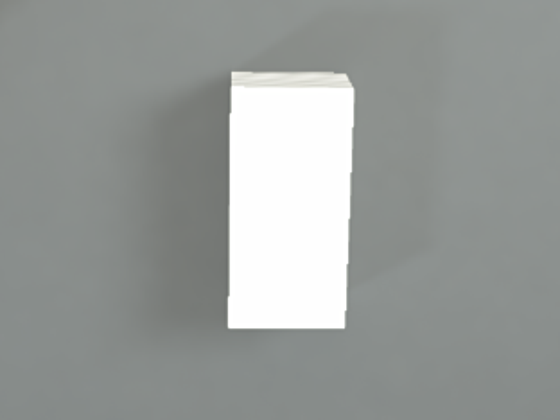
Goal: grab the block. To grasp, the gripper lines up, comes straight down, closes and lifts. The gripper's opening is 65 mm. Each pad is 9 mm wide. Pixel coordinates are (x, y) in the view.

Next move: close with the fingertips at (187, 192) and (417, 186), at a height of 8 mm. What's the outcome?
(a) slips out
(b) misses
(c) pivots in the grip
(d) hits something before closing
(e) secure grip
e
